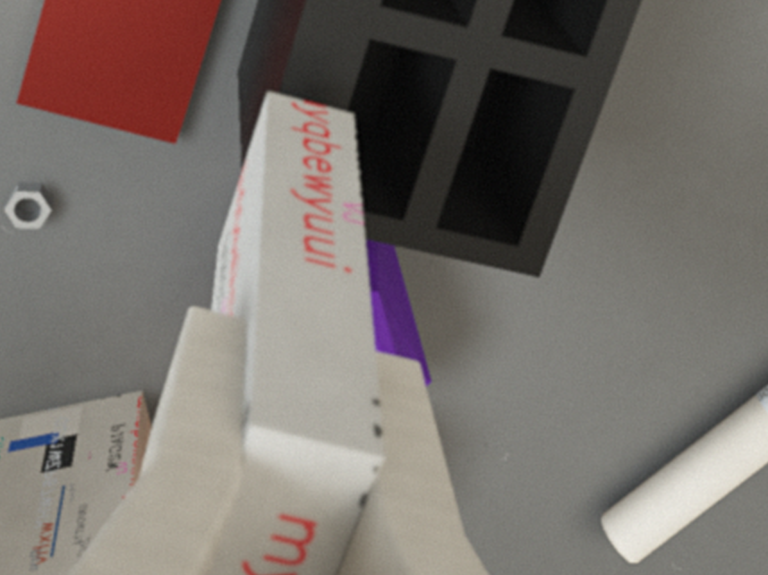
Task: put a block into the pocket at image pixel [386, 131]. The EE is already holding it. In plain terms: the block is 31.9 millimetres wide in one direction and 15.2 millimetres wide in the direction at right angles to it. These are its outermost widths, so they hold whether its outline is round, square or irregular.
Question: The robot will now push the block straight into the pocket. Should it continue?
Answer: No. Swing the block's tail end 5° to the right and 3° nearer to the camera, pivoting on its tip. Shift the block 19.6 mm to the right. Then push it straight in.
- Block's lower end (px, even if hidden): (284, 179)
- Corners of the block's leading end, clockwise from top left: (269, 93), (349, 114), (298, 261), (222, 242)
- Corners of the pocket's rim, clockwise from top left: (369, 38), (457, 59), (403, 221), (318, 201)
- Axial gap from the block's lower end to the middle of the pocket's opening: 10.3 mm
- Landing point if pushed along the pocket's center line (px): (281, 152)
